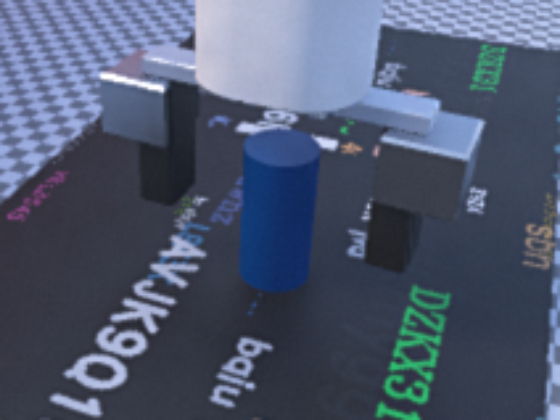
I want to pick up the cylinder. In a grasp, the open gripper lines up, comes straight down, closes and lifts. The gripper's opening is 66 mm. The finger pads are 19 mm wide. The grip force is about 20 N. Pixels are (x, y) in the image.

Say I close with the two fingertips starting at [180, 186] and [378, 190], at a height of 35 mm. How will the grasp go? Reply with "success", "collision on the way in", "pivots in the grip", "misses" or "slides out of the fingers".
success
